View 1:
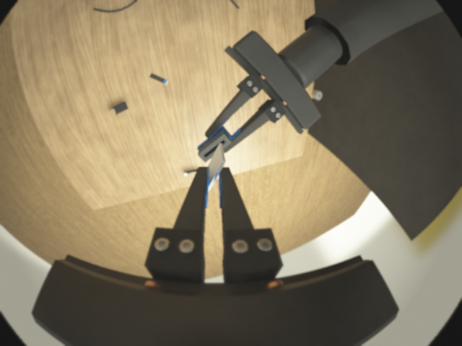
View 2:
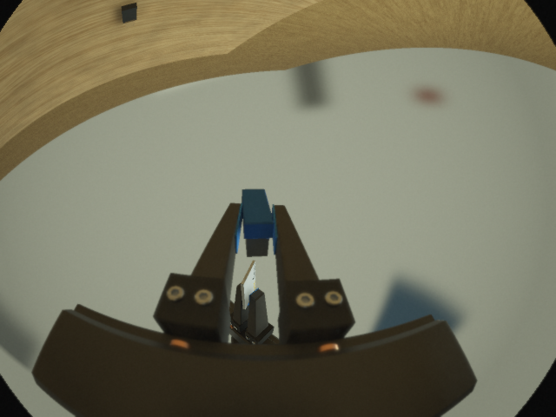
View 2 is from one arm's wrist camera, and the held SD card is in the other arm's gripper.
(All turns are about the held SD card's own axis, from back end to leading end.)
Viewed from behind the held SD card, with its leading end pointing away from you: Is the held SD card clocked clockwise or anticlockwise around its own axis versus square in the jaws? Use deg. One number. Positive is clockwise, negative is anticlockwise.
24
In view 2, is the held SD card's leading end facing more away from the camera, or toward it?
Toward
